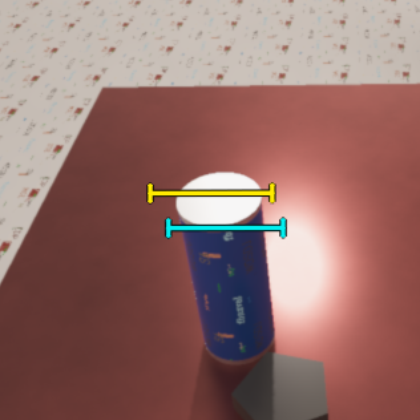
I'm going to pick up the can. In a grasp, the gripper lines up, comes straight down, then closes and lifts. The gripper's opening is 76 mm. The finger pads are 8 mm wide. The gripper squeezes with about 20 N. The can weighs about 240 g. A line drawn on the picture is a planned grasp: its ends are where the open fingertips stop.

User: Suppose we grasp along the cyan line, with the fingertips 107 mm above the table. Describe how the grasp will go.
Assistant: It's held firmly, and lifts cleanly.
